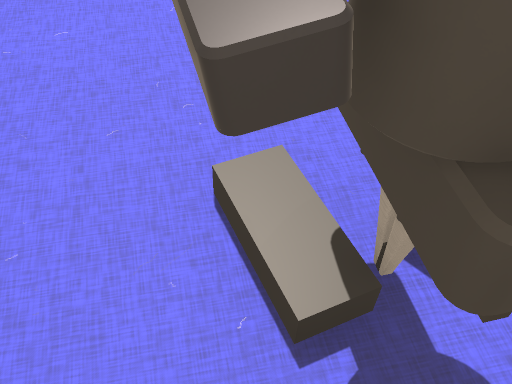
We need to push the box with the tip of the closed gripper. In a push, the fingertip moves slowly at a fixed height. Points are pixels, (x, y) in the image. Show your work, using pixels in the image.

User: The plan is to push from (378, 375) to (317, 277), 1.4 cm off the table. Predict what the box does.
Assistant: Center of mass: (287, 233)
The line of the push goes through the center of mass.
That leaves almost no lever to turn it.
Answer: It slides along with almost no turn.
